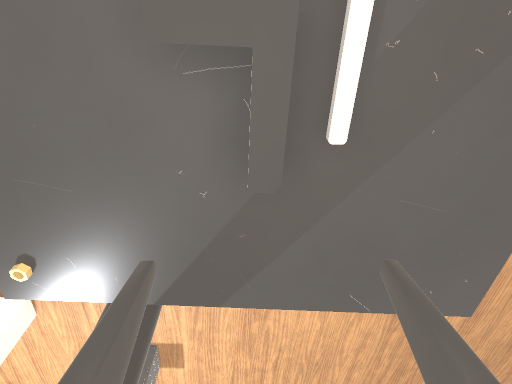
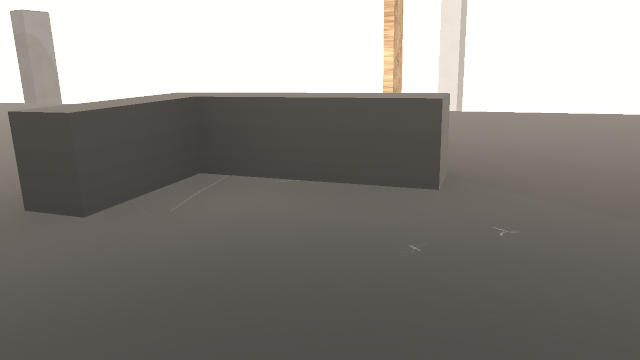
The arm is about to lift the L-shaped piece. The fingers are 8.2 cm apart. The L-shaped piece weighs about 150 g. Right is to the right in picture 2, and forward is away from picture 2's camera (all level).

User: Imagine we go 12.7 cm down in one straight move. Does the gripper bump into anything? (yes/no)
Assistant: no
